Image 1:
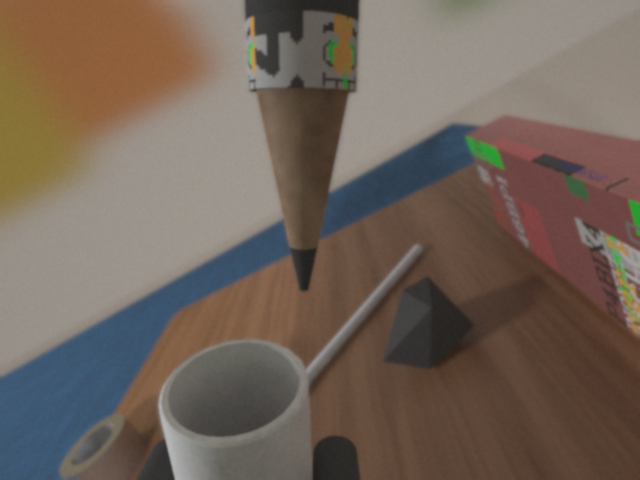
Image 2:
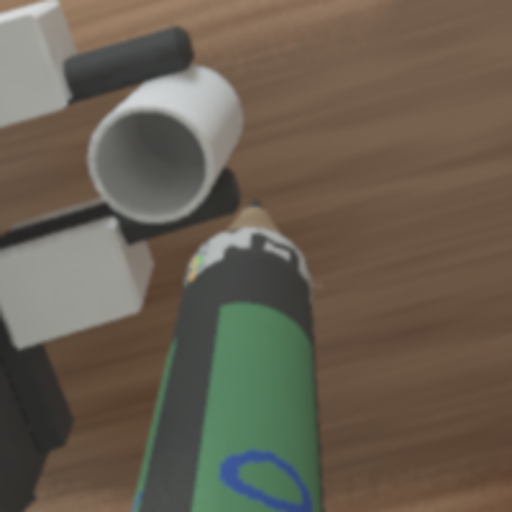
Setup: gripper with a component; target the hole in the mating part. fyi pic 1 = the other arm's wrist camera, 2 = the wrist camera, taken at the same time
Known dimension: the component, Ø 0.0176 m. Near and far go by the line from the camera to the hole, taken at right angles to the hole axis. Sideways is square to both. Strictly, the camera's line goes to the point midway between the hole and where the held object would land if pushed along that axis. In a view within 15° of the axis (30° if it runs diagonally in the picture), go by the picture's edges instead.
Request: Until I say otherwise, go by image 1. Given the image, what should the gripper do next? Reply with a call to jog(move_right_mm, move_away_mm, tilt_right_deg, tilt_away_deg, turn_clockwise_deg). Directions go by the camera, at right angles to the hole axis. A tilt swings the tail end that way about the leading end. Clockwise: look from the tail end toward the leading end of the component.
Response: jog(-12.7, -15.6, -3, -6, 0)
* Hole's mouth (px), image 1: x=235, y=382
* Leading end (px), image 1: x=304, y=289
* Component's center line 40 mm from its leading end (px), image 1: x=302, y=57
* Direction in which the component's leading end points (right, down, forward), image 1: [-0.01, 0.96, 0.29]
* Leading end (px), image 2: x=255, y=204
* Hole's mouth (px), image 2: x=150, y=164
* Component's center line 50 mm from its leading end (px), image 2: x=244, y=334
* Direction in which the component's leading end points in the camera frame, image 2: [-0.12, -0.26, 0.96]
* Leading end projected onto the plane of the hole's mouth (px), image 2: x=260, y=192
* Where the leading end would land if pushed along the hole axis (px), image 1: x=305, y=317
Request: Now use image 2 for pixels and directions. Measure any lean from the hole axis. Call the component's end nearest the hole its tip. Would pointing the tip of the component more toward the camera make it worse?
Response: No
